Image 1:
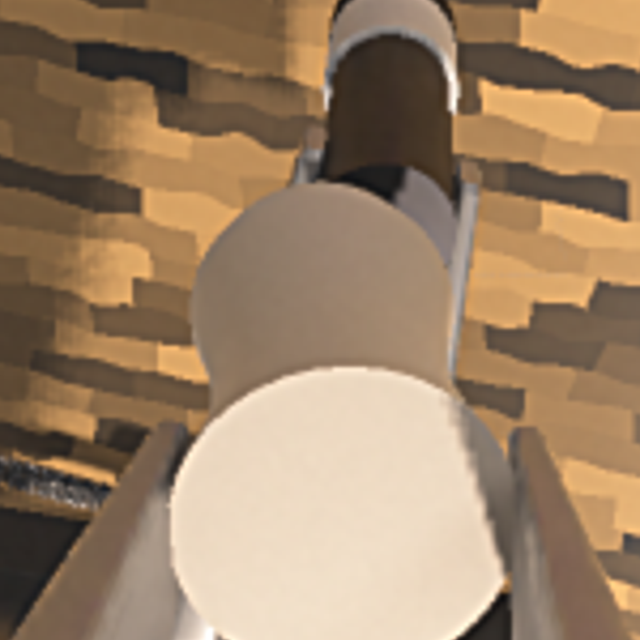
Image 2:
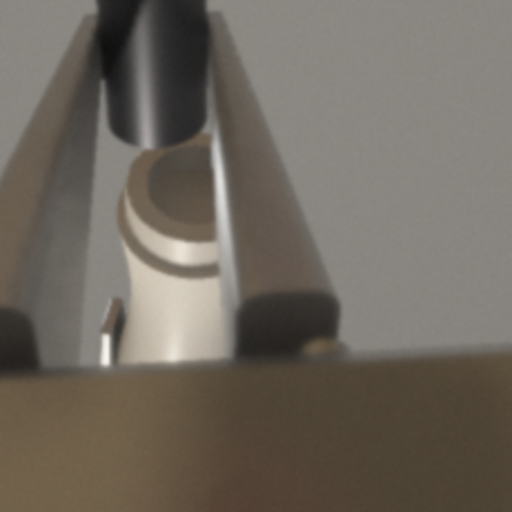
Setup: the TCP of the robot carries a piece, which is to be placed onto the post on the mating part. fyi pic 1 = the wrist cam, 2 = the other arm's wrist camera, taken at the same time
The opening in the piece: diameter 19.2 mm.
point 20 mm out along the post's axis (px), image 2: (161, 196)
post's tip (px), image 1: (384, 231)
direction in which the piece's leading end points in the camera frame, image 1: [-0.15, -0.42, 0.89]
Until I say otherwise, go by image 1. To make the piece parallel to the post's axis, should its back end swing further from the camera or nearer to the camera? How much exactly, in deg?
further, 7°
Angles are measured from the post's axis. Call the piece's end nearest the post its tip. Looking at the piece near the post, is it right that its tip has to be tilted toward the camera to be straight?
Yes
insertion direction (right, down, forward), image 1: [-0.05, -0.53, 0.85]
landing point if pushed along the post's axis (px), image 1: (326, 238)
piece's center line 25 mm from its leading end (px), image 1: (329, 369)
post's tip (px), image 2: (157, 115)
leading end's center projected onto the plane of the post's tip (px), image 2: (195, 123)
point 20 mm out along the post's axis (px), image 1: (381, 302)
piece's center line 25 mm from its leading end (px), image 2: (190, 260)
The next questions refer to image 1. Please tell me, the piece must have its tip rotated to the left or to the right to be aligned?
To the right.
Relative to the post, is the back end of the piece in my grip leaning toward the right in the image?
Yes
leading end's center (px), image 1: (320, 289)
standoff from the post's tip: 14.5 mm
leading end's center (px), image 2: (196, 183)
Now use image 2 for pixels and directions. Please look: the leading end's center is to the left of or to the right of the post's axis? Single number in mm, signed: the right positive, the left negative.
+6.9
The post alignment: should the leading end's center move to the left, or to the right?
left
